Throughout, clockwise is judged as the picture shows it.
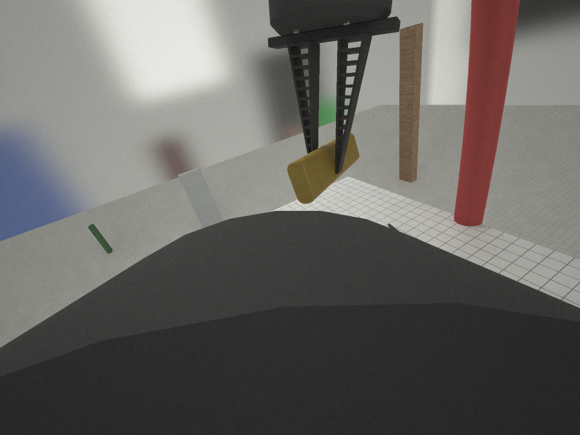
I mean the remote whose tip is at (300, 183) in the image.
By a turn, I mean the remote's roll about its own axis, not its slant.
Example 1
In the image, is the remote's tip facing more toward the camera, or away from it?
Toward

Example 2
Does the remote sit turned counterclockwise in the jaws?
Yes
